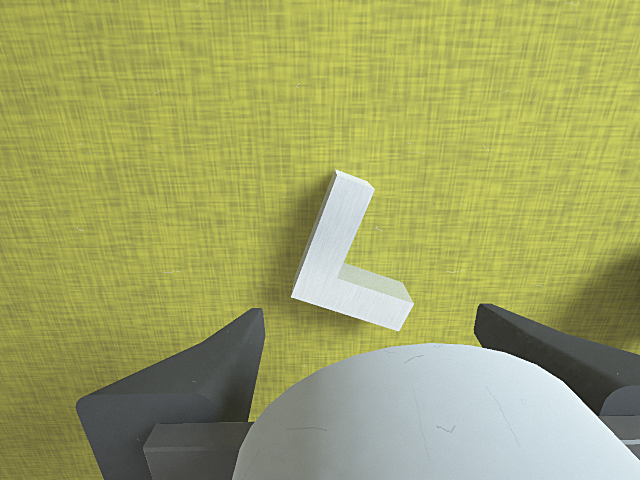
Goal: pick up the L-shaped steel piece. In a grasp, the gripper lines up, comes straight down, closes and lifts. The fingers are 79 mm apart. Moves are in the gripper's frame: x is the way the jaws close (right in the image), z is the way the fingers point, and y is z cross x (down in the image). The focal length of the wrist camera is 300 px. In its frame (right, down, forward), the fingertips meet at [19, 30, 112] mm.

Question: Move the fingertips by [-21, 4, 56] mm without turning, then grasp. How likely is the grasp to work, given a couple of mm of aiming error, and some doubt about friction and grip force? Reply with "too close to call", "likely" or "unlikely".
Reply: too close to call
